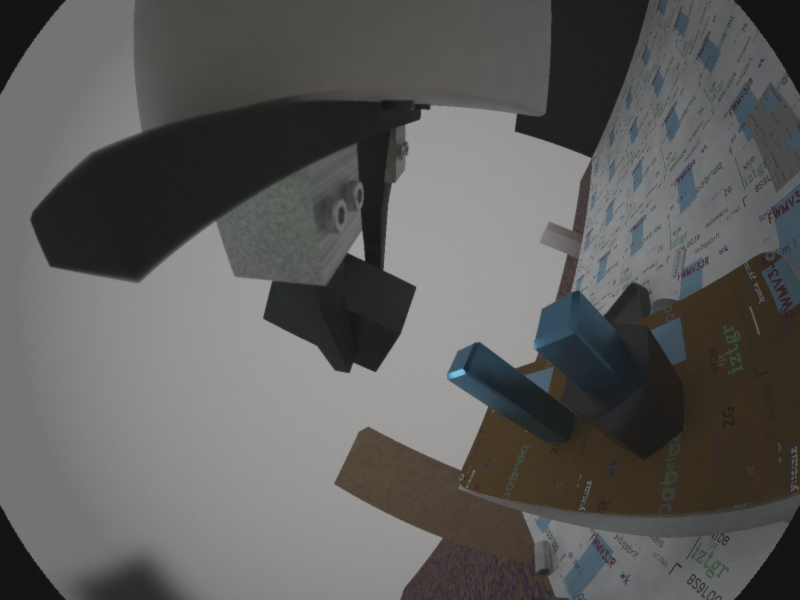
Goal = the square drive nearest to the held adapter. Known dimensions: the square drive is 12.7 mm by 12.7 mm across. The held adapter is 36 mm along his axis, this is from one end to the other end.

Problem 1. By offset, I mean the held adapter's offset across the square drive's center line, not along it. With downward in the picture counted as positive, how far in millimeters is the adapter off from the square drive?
+4.1 mm
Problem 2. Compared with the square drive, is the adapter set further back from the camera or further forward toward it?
Further forward
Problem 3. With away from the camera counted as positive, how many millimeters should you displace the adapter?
1.4 mm
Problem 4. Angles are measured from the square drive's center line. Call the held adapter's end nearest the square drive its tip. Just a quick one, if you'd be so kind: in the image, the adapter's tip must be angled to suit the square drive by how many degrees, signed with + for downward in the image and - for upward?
+10°
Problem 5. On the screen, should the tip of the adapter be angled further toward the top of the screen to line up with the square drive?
No
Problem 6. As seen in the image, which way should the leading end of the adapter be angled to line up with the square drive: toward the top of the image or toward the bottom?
bottom
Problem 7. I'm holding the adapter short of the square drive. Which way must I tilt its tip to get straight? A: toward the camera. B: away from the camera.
A
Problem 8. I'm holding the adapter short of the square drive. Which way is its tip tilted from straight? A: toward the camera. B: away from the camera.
B
